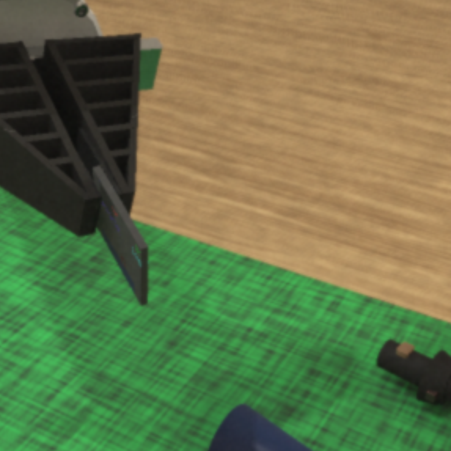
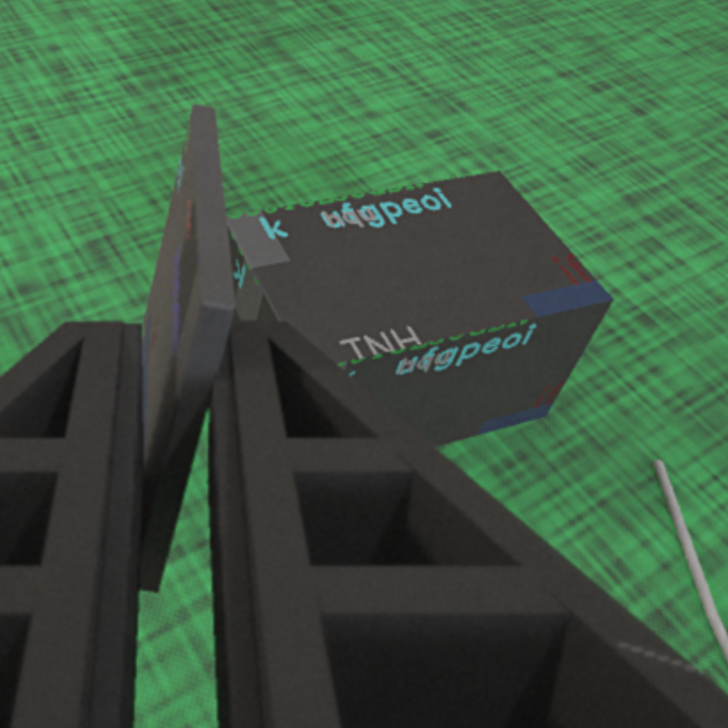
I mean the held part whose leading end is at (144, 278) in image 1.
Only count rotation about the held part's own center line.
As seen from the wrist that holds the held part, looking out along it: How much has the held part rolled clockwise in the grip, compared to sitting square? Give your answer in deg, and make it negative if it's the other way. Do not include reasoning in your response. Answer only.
11.6
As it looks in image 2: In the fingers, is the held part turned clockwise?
yes
